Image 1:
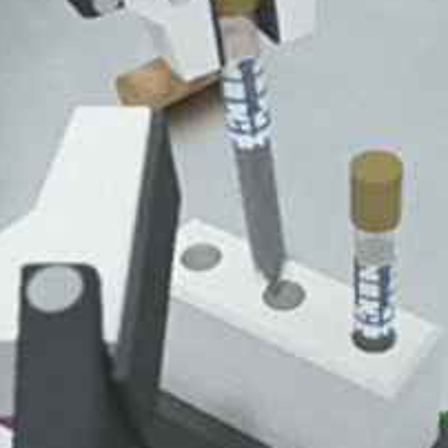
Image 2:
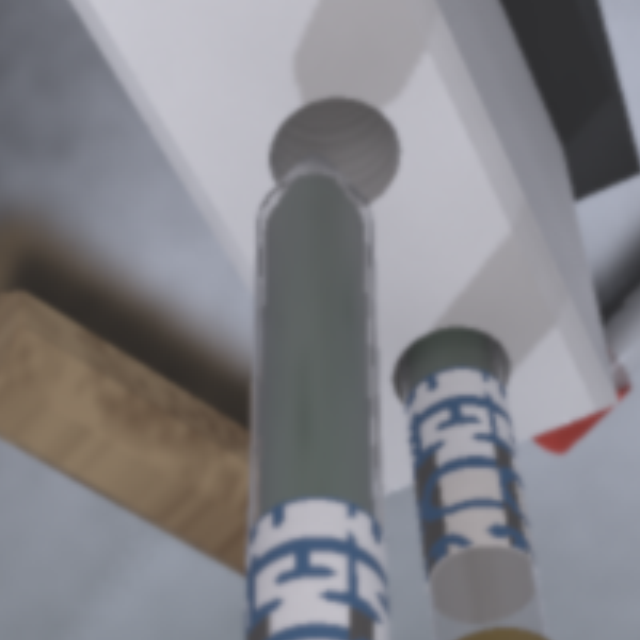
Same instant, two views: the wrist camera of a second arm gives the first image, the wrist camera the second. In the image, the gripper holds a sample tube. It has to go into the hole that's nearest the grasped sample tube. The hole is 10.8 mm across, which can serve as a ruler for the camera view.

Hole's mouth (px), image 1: (284, 295)
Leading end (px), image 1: (273, 285)
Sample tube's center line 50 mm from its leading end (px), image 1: (247, 116)
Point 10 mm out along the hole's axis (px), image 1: (282, 265)
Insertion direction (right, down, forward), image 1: [0.01, 0.76, 0.65]
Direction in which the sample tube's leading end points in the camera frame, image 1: [0.07, 0.76, 0.65]
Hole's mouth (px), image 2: (334, 157)
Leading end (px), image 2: (314, 165)
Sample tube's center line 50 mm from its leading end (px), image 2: (316, 605)
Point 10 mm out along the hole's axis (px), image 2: (342, 232)
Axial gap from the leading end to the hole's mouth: 3.2 mm
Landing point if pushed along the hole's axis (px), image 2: (312, 142)
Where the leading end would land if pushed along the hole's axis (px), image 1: (274, 294)
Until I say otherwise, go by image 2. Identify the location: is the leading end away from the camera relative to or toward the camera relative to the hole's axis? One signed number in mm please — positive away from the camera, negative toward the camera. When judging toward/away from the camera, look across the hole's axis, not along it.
-1.6
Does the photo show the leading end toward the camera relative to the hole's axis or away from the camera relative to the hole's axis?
Toward
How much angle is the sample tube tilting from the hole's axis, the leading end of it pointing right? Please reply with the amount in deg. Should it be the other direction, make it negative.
3
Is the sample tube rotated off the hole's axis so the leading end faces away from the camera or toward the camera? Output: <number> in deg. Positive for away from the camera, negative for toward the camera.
2
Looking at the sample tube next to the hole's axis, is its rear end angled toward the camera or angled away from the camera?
Toward
